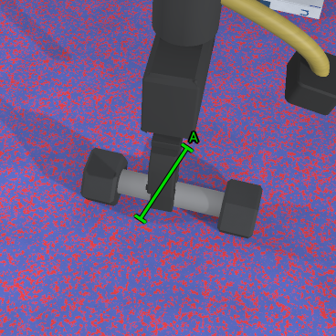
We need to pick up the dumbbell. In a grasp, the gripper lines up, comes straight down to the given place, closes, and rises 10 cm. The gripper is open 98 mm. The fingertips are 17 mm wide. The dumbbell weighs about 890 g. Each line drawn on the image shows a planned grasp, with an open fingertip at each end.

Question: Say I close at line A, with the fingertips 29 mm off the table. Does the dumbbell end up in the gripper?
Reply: No.
